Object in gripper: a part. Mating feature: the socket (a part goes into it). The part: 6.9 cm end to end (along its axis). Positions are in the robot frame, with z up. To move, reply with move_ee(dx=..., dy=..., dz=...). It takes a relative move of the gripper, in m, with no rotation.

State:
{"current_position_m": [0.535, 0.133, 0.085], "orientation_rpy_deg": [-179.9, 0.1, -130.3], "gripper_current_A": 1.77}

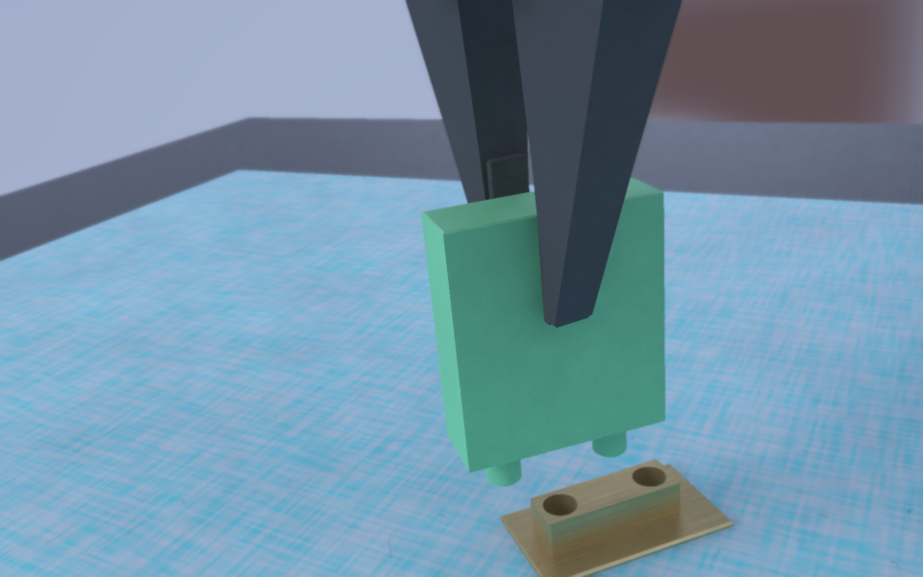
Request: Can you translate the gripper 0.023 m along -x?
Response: move_ee(dx=-0.023, dy=0.000, dz=0.000)
